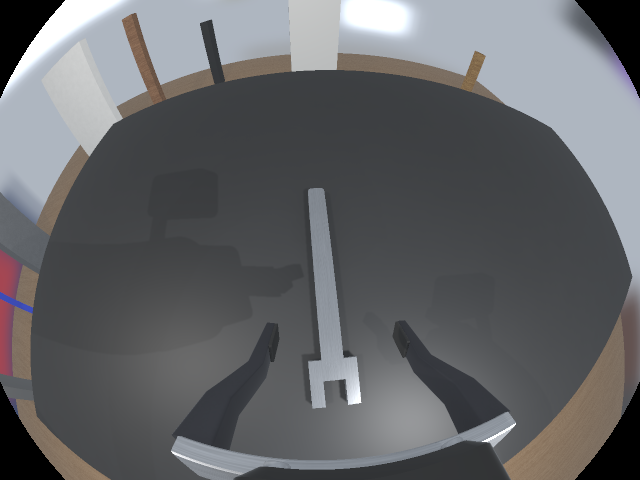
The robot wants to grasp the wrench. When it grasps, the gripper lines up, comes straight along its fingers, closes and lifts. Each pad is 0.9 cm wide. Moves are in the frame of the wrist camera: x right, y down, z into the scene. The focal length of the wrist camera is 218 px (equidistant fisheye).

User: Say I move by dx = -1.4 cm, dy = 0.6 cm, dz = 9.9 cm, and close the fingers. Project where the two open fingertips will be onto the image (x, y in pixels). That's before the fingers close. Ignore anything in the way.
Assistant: [283, 292] and [343, 293]

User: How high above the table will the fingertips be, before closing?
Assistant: 0.8 cm

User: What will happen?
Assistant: It's held firmly, and lifts cleanly.

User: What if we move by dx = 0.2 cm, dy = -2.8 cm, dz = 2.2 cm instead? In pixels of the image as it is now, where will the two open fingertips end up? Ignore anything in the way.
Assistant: [287, 267] and [386, 267]

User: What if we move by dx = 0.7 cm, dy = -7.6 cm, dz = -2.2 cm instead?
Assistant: [285, 147] and [429, 156]
